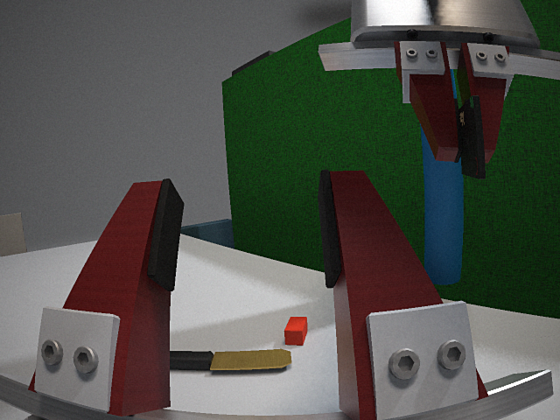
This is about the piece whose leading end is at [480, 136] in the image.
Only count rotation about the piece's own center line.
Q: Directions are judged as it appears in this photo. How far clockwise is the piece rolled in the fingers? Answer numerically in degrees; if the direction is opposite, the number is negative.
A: -4.4

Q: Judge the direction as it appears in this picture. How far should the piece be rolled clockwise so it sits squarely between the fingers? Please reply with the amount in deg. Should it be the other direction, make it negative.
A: 4.4

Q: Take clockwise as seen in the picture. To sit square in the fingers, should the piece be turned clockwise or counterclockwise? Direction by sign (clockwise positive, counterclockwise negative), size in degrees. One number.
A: 4.4
